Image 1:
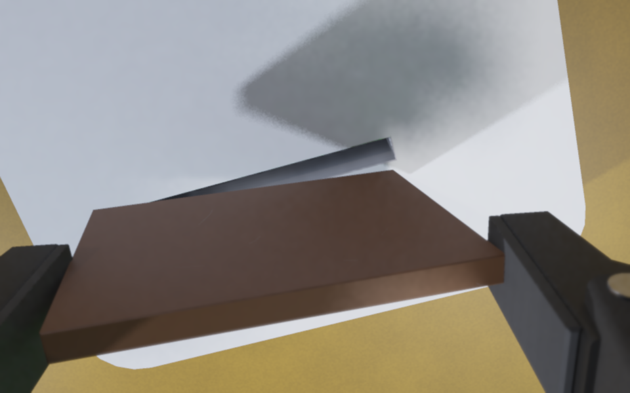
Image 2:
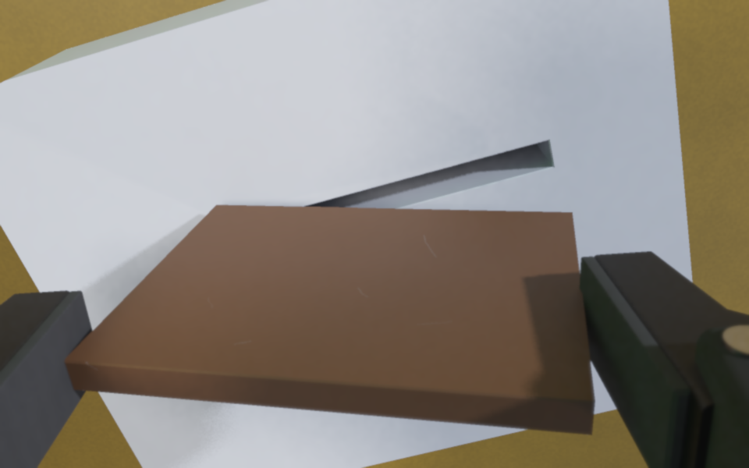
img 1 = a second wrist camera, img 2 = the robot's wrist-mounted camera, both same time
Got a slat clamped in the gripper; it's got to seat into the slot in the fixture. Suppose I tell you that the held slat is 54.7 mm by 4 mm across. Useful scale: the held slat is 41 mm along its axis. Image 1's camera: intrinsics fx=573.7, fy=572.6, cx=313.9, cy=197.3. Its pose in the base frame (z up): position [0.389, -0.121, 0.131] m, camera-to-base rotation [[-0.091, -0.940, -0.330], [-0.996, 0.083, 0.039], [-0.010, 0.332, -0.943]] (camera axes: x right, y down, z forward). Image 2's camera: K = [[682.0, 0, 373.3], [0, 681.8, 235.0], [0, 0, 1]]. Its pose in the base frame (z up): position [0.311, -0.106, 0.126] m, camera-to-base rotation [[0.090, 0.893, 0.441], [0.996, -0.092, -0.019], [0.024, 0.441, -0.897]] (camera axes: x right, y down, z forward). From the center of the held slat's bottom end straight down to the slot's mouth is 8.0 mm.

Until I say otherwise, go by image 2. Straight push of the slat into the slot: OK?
No. Tilt the slat's rear end 13° to the right, pivoting on its leading end. Turn it 12° anticlockwise, as seen from its rear end. Then guide it straight in.
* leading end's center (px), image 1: (251, 198)
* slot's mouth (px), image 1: (255, 185)
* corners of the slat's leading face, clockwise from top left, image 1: (93, 209), (392, 169), (393, 189), (97, 230)
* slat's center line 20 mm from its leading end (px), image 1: (266, 239)
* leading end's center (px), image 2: (385, 219)
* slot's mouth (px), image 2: (383, 198)
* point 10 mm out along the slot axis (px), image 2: (386, 225)
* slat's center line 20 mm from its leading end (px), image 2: (355, 287)
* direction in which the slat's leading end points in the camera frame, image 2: [0.20, -0.45, 0.87]
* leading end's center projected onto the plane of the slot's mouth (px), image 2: (383, 199)
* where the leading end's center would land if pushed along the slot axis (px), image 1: (255, 185)
